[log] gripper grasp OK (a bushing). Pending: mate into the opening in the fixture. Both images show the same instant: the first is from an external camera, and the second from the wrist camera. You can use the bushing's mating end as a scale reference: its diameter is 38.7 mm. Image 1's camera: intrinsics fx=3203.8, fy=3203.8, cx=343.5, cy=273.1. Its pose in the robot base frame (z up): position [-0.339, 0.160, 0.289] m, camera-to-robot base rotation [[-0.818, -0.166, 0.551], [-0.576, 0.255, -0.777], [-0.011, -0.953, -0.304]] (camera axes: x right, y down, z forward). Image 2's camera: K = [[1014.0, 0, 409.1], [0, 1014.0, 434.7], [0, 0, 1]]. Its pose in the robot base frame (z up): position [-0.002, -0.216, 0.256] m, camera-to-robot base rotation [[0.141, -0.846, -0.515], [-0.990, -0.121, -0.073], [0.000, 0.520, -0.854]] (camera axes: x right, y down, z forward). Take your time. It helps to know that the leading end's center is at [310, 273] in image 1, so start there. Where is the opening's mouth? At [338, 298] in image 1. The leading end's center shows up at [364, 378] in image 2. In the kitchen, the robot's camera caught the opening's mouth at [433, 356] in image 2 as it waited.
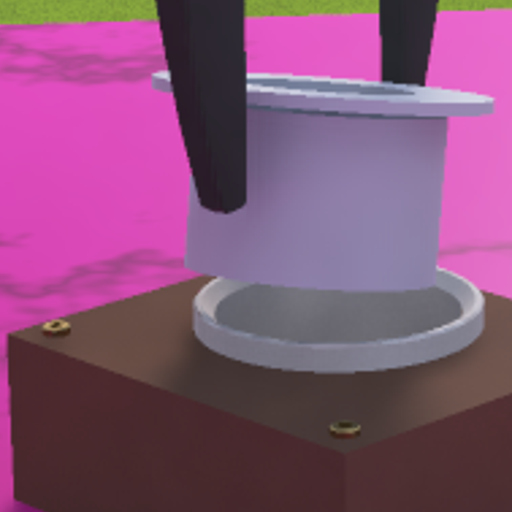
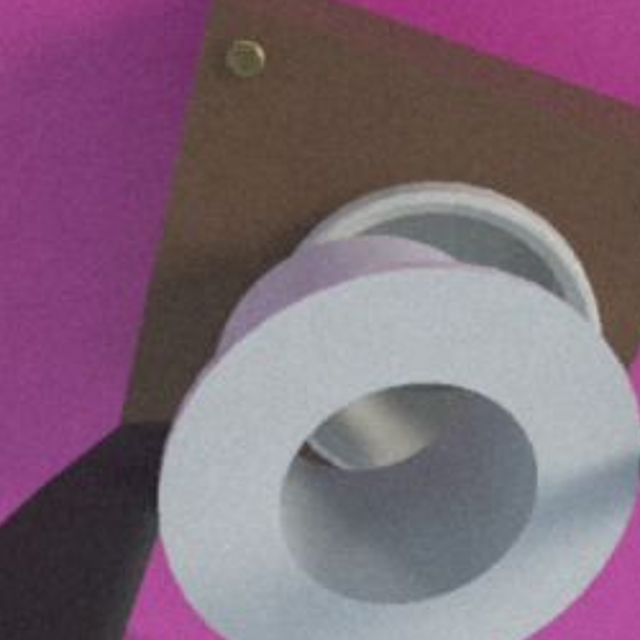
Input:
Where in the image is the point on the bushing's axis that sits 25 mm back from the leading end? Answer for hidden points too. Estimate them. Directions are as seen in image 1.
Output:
[322, 111]
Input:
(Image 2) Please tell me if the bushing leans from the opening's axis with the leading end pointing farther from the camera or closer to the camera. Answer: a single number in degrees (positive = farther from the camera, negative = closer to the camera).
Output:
1
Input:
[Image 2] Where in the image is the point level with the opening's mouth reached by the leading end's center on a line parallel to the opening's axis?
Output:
[366, 355]
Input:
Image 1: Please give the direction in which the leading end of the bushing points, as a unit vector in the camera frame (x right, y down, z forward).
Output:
[-0.07, 0.99, 0.11]
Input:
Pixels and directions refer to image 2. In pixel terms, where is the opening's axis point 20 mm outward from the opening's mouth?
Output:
[436, 432]
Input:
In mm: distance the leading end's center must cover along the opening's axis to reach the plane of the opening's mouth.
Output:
7 mm
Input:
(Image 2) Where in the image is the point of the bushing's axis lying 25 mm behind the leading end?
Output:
[404, 481]
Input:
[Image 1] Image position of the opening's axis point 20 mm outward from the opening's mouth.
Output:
[336, 175]
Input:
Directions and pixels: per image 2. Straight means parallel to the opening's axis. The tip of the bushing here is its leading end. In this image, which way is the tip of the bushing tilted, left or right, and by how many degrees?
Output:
Left, 12 degrees
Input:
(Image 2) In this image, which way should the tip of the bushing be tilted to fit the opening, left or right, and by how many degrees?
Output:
Right, 12 degrees
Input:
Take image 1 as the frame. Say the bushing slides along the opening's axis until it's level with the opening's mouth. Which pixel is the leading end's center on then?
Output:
[310, 314]
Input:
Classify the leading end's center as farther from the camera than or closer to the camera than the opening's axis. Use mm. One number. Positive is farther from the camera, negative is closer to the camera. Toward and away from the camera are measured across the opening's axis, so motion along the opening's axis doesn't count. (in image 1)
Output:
-8
